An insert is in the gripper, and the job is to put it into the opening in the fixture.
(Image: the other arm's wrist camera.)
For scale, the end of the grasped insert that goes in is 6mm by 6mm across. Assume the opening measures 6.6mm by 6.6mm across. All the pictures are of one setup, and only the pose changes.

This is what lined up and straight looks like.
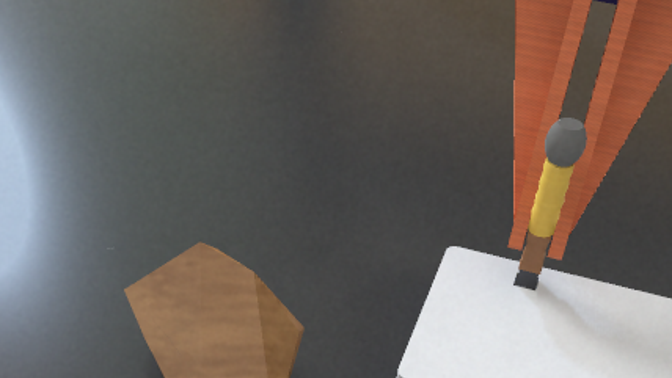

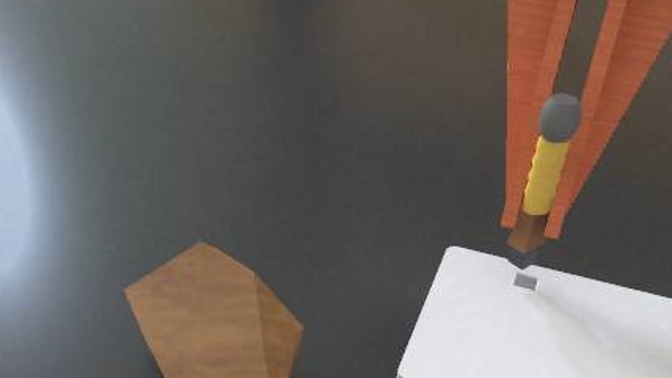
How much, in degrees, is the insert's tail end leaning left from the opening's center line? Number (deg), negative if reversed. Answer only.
0

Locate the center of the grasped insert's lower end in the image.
(520, 262)

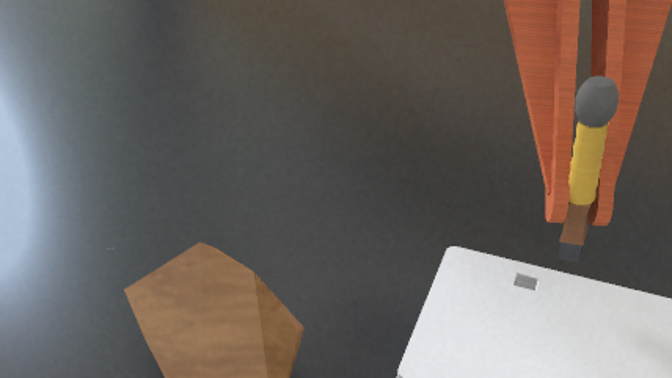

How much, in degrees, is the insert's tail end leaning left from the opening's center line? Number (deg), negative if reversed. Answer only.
6

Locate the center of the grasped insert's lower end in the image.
(570, 255)

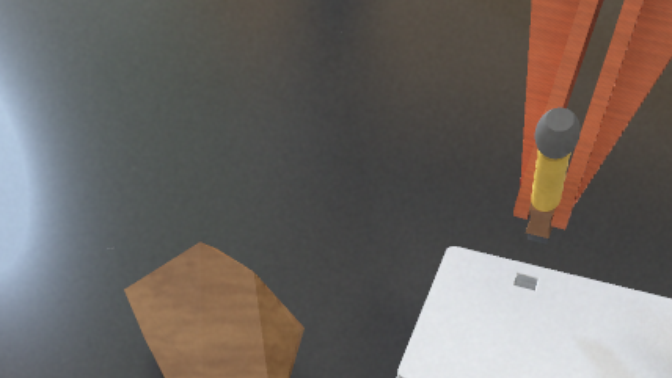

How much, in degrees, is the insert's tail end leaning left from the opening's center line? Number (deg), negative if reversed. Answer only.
3

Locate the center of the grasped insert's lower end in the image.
(539, 233)

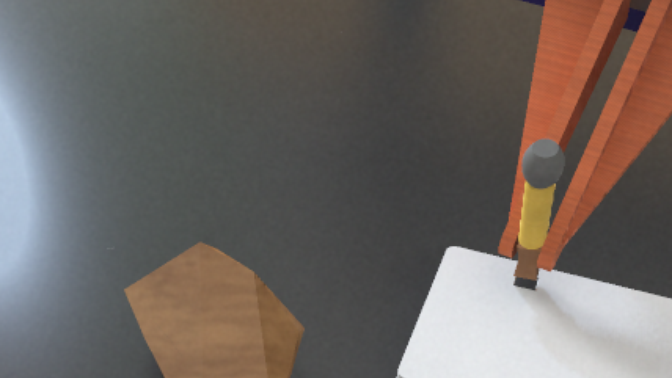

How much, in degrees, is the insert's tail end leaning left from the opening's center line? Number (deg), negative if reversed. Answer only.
5

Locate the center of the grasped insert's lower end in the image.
(526, 281)

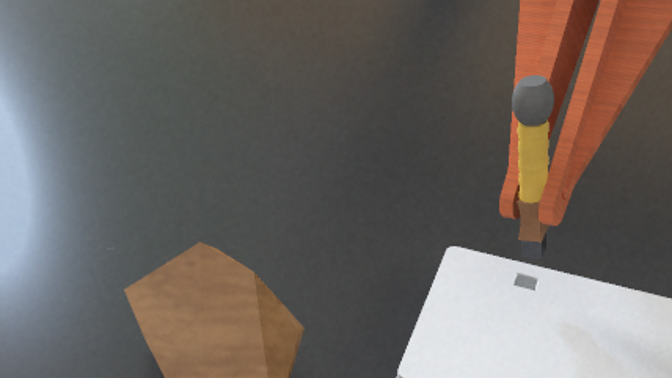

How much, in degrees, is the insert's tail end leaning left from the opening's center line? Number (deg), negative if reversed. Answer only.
13

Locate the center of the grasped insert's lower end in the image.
(534, 252)

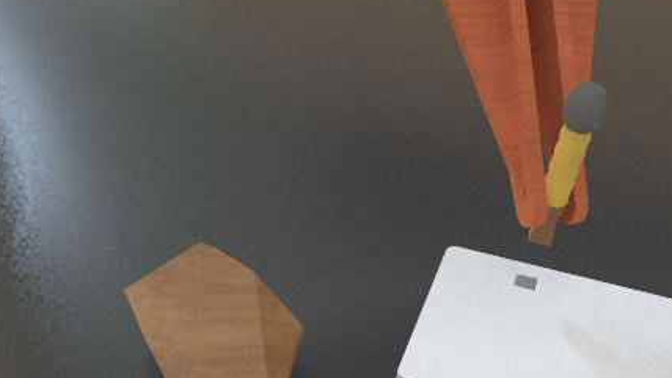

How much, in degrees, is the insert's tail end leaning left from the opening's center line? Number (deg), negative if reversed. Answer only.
-3

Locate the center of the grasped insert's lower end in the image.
(534, 253)

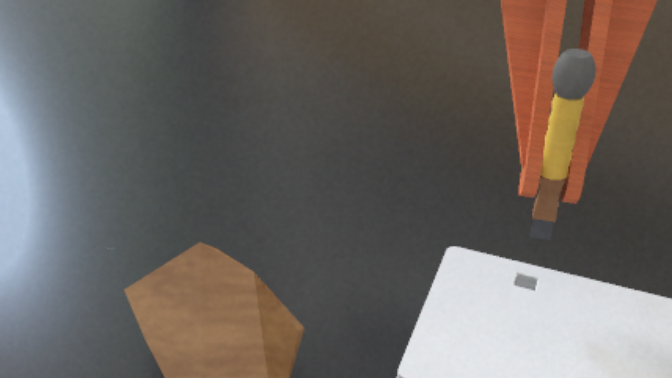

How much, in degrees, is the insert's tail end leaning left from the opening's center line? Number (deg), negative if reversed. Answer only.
3

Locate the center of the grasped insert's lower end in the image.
(540, 234)
